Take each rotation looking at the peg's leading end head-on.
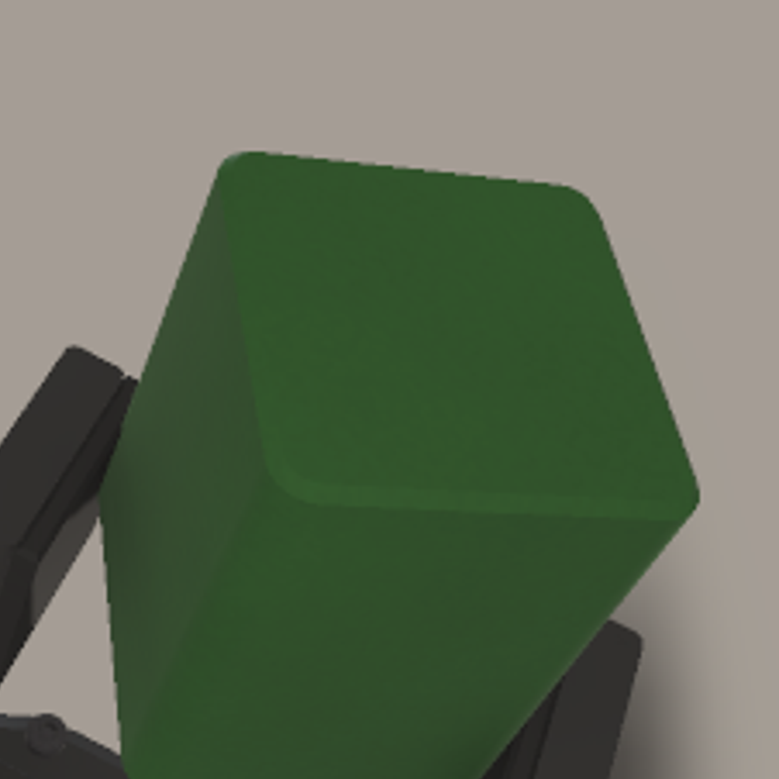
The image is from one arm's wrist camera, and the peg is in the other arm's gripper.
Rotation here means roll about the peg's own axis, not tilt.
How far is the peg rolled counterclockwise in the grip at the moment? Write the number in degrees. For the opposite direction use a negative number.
30
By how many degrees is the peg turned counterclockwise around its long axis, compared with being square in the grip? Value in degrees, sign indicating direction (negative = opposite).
30
